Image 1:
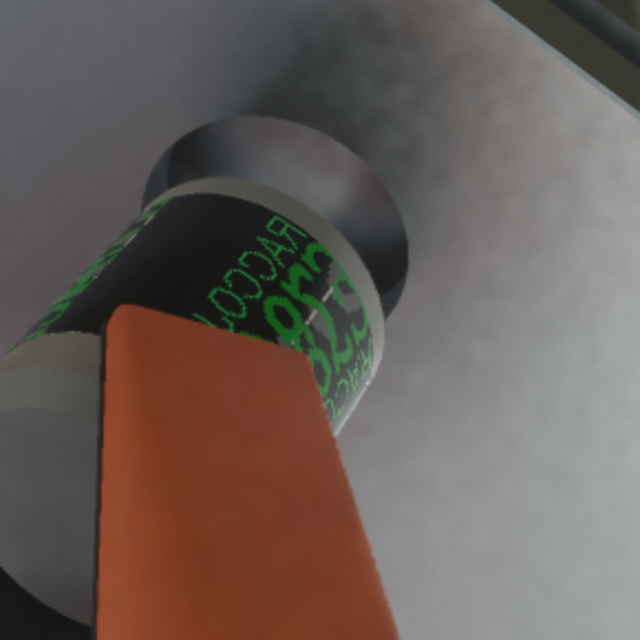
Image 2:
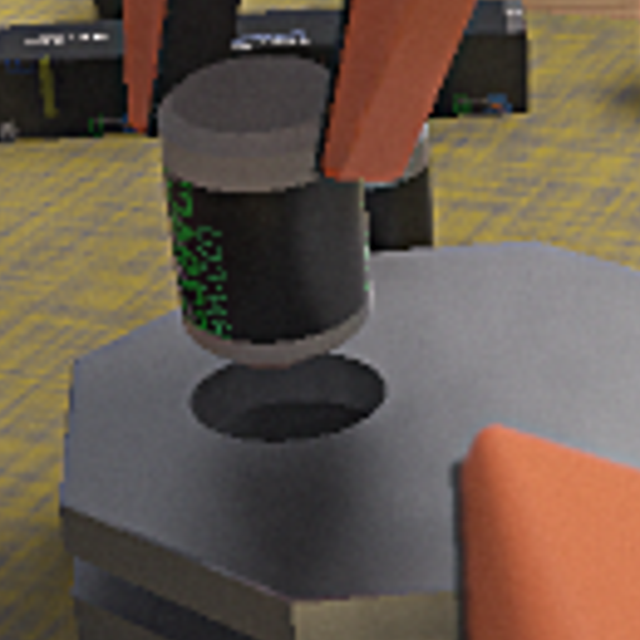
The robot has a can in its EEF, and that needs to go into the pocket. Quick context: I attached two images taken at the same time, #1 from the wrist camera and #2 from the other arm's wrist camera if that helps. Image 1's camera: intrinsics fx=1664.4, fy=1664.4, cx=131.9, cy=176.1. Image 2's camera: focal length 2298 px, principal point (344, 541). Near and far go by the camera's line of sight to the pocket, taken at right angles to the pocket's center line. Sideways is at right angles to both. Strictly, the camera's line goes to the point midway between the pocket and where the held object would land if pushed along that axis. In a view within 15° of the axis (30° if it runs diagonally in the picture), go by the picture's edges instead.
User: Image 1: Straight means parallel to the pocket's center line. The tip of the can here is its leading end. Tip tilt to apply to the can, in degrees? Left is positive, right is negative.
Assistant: +6°
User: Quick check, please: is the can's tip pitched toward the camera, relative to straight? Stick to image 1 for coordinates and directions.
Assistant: Yes
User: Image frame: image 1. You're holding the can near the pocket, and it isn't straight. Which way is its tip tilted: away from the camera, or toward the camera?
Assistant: toward
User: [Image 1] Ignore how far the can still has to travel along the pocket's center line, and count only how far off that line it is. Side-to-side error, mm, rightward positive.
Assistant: 1.3 mm
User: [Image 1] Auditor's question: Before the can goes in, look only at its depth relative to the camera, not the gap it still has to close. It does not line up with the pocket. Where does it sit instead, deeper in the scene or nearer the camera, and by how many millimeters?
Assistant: Nearer the camera, 1.5 mm
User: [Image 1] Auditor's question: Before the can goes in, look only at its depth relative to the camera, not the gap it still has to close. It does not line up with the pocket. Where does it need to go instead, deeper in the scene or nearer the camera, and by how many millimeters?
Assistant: Deeper in the scene, 1.5 mm
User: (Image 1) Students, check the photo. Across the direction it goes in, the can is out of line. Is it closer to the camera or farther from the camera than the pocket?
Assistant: Closer
